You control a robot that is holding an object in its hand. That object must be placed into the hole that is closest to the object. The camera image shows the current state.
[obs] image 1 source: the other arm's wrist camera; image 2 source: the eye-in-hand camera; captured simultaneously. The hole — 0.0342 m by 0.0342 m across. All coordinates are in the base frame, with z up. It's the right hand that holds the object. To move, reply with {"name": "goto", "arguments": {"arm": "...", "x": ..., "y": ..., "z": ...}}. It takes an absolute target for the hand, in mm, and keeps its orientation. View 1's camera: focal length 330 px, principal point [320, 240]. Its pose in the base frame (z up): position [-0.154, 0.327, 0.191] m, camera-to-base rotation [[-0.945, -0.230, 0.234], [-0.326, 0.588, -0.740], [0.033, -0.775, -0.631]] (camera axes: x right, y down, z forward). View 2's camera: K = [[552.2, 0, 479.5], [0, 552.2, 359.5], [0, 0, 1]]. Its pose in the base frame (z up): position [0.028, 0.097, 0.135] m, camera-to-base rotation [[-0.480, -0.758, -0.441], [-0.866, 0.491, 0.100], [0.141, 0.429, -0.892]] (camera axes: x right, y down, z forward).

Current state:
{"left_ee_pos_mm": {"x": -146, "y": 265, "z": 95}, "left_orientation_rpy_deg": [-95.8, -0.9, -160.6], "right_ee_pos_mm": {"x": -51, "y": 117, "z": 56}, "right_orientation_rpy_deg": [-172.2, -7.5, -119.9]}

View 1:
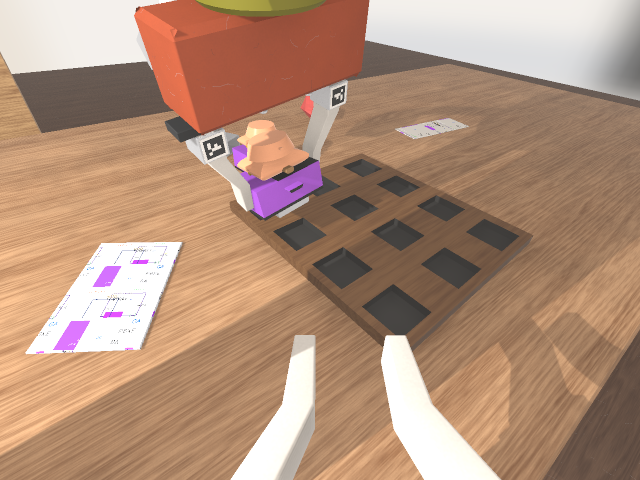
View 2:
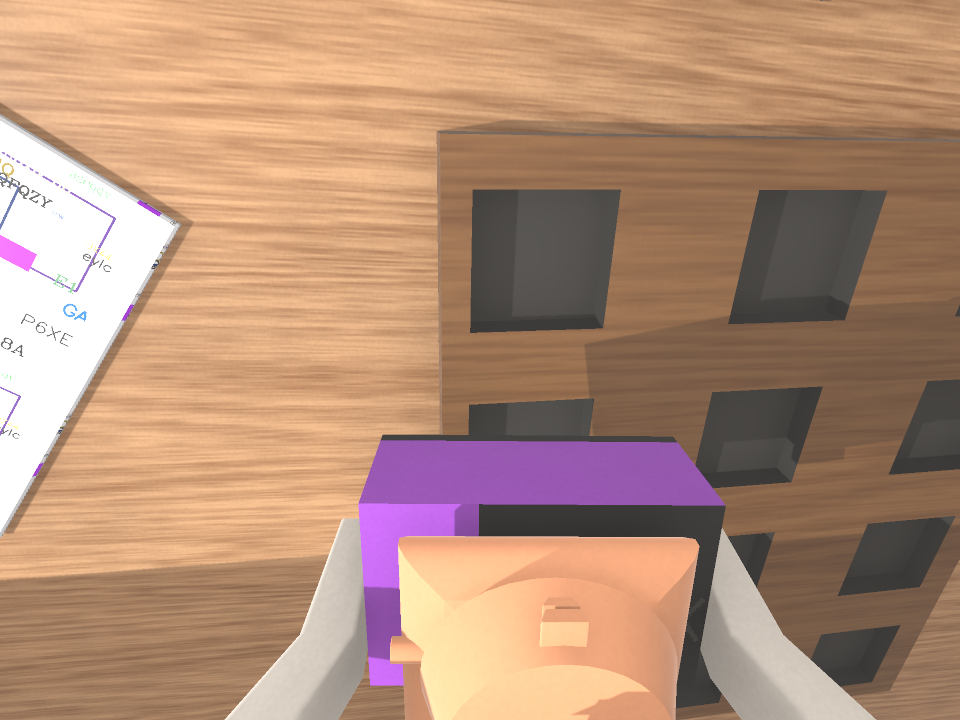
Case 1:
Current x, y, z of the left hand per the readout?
{"x": -146, "y": 265, "z": 95}
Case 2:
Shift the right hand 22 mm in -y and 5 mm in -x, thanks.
{"name": "goto", "arguments": {"arm": "right", "x": -56, "y": 95, "z": 56}}
